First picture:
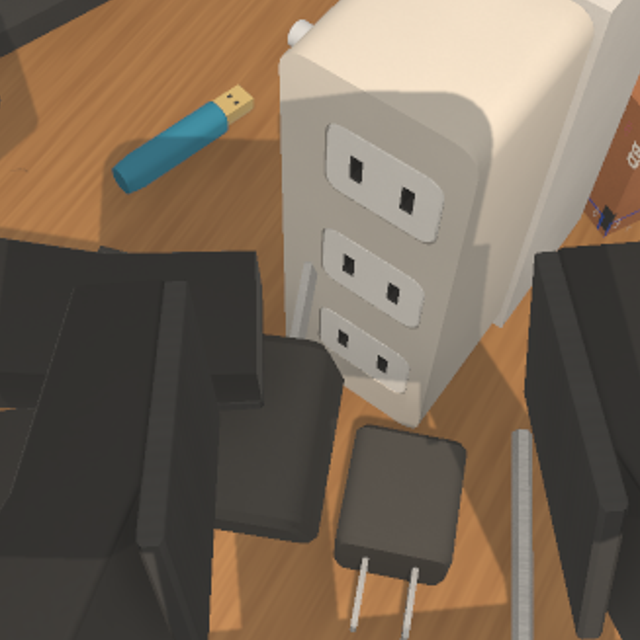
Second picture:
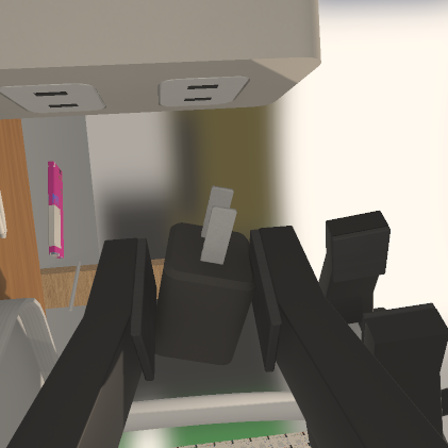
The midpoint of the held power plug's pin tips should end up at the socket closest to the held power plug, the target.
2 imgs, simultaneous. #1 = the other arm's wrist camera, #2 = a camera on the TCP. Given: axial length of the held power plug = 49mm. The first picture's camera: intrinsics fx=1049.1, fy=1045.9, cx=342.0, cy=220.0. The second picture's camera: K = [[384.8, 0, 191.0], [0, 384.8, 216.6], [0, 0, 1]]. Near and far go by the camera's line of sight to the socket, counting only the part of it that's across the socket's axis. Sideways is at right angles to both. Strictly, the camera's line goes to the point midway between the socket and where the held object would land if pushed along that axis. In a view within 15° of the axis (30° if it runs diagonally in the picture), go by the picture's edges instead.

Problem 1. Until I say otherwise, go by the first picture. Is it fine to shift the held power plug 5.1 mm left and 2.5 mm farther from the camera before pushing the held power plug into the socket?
No. That move goes the wrong way. Swing the held power plug's rear end 29° left and 3° closer to the camera, pivoting on its tip. Turn it 5° clockwise, as seen from its rear end. Shift the held power plug 5.1 mm right and 2.5 mm farther from the camera. Then slide it straight in.
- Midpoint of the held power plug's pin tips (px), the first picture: [278, 262]
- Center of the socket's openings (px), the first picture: [381, 185]
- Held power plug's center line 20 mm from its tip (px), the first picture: [258, 364]
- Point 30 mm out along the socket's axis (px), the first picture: [292, 288]
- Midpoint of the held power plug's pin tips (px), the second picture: [223, 197]
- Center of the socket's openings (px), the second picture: [200, 93]
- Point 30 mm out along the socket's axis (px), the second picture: [207, 202]
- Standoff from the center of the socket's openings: 29.0 mm
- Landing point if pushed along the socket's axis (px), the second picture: [217, 88]
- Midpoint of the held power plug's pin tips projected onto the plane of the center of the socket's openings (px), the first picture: [366, 164]
